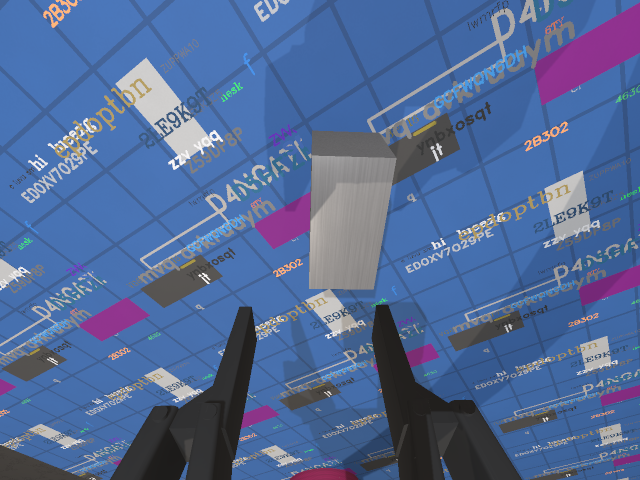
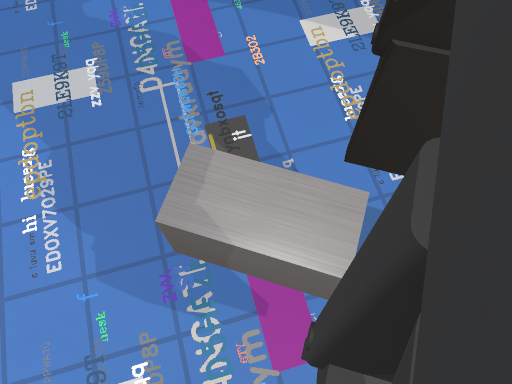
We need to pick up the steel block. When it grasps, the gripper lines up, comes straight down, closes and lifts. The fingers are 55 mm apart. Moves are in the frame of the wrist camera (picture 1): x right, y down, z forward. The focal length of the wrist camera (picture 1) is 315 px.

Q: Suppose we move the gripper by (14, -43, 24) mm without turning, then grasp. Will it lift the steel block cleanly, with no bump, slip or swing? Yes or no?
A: Yes

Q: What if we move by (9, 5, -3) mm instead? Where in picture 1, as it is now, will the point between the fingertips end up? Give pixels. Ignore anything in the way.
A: (333, 336)

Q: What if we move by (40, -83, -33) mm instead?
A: (426, 115)

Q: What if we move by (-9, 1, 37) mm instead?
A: (299, 308)

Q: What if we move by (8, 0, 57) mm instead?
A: (328, 299)

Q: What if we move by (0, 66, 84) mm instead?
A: (316, 382)

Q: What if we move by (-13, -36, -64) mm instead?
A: (261, 250)
